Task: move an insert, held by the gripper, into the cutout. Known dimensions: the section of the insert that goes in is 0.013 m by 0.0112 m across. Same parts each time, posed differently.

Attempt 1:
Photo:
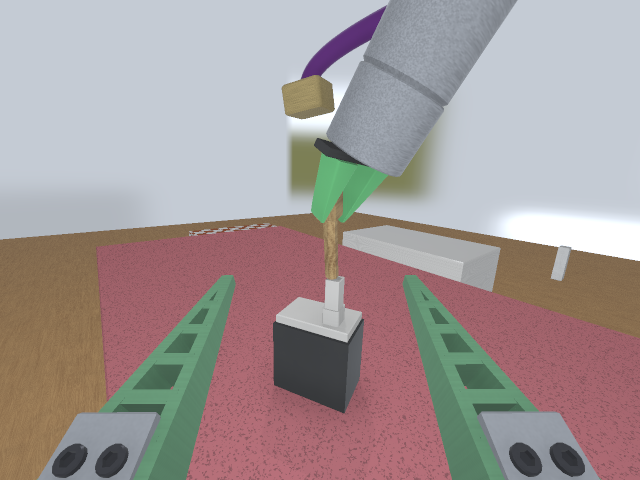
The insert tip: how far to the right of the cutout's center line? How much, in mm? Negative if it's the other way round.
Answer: -3
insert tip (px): (331, 276)
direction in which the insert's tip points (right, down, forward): [0.04, 0.90, 0.43]

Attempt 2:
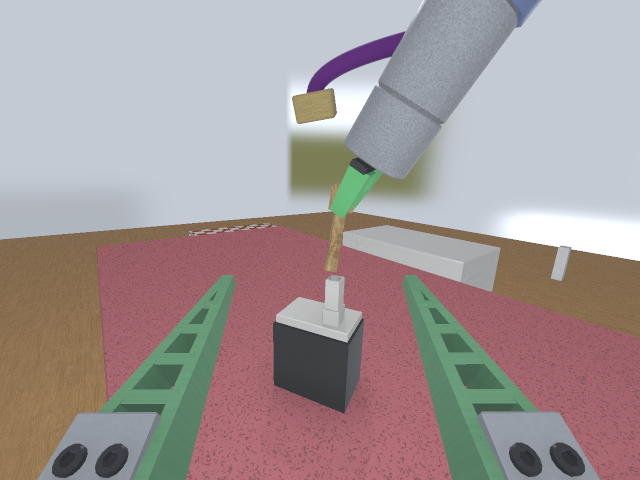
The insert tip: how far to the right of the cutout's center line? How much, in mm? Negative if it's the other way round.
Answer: -5
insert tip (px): (330, 270)
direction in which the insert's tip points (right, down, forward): [-0.17, 0.98, -0.06]

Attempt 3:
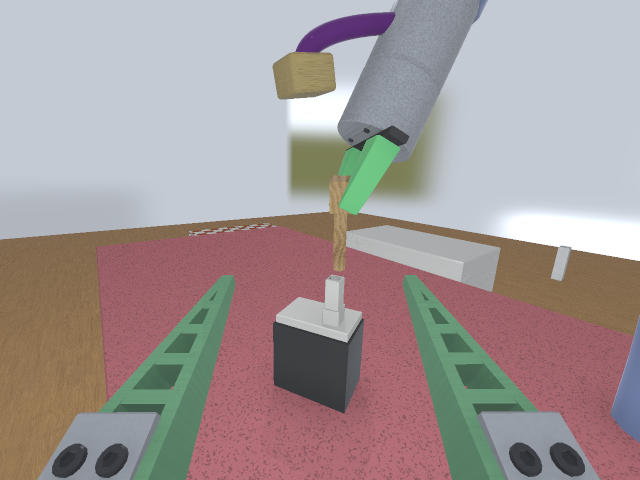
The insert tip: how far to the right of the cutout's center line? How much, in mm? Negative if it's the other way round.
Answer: 3
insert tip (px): (339, 267)
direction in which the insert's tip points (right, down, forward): [0.02, 0.85, 0.52]

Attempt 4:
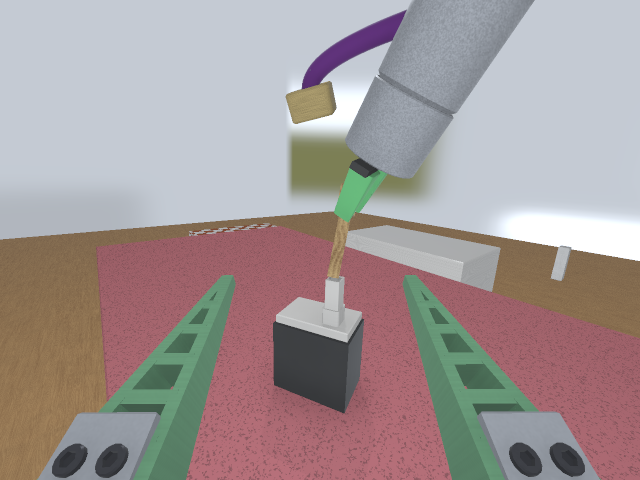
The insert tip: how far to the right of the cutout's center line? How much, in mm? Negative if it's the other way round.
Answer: -2
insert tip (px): (333, 276)
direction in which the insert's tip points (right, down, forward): [-0.19, 0.98, 0.02]

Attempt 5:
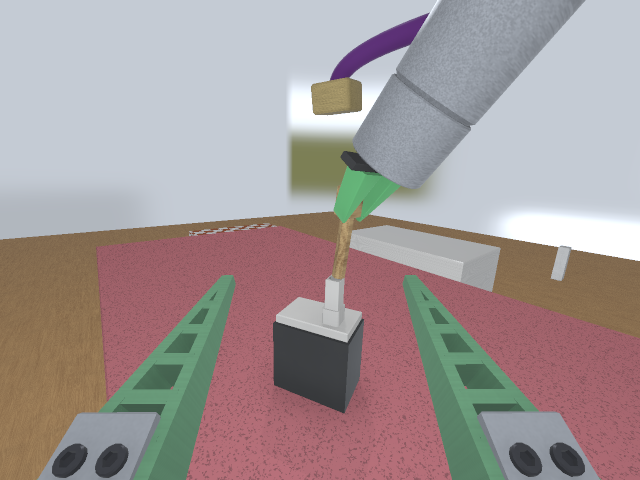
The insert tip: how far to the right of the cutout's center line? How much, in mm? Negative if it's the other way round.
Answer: 3
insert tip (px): (338, 276)
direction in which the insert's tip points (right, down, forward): [-0.12, 0.95, 0.28]

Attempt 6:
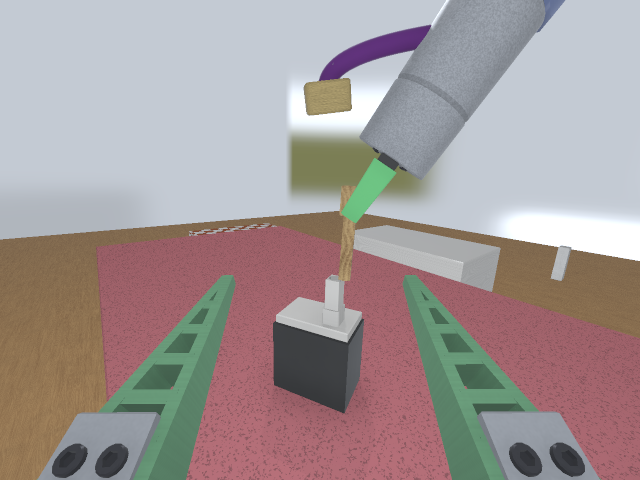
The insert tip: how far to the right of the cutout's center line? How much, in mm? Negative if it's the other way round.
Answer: 9
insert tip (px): (344, 279)
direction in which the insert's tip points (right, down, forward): [-0.07, 0.98, 0.16]

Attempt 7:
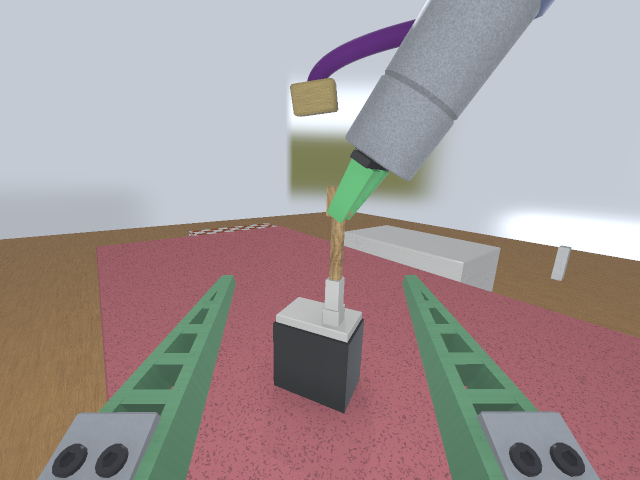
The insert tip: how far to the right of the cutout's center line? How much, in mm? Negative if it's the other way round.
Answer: 0
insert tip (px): (335, 278)
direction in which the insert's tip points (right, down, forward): [-0.04, 0.97, 0.24]

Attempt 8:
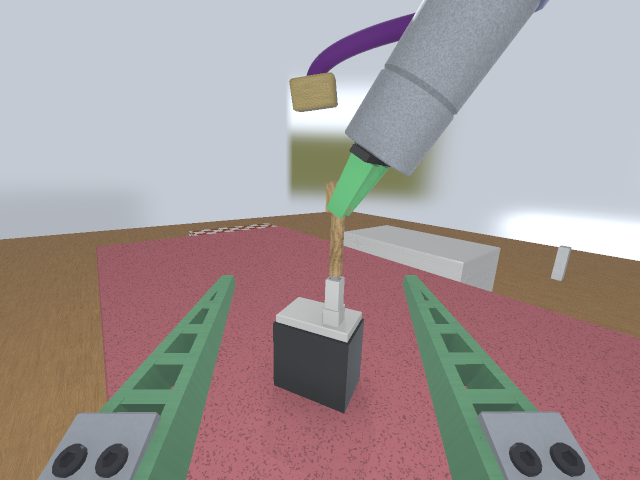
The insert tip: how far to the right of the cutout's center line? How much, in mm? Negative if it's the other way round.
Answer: 0
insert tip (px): (335, 274)
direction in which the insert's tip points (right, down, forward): [-0.03, 0.97, 0.24]
